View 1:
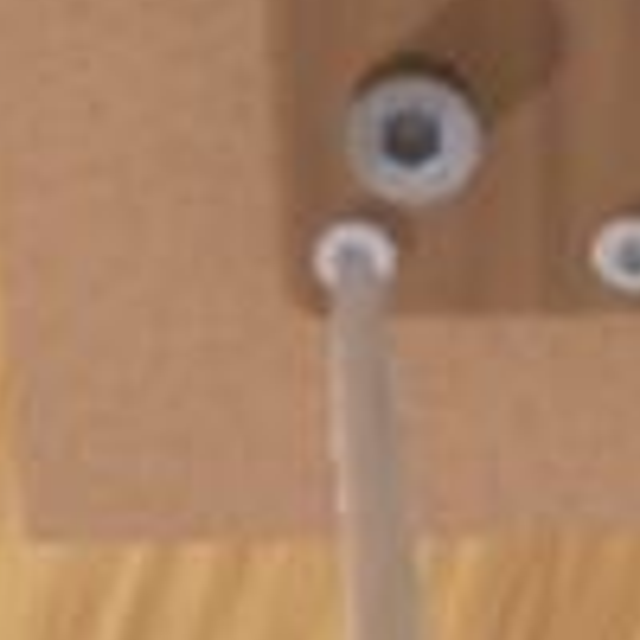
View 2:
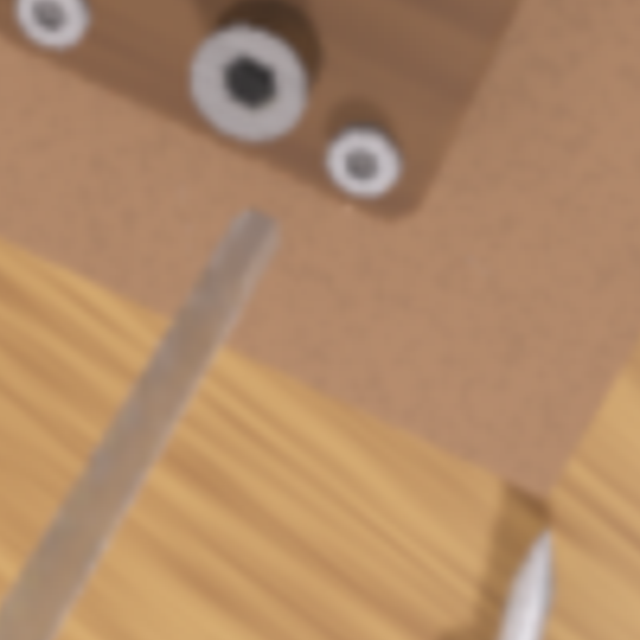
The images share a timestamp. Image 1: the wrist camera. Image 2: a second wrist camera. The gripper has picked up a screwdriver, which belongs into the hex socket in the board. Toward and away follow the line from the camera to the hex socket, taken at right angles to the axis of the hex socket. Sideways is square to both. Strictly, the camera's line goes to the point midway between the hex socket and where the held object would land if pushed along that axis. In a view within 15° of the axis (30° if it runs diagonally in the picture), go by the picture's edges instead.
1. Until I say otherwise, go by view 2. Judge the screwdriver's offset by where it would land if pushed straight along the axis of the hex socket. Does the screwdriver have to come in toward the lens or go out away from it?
in

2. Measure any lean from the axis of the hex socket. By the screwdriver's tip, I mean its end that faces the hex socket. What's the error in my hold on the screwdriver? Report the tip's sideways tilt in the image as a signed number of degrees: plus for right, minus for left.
1.8°

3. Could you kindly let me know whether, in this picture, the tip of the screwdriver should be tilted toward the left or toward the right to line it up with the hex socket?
The tip should be tilted toward the left.

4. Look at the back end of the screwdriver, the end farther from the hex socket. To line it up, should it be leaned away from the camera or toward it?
Away

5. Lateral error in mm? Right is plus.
5.5 mm
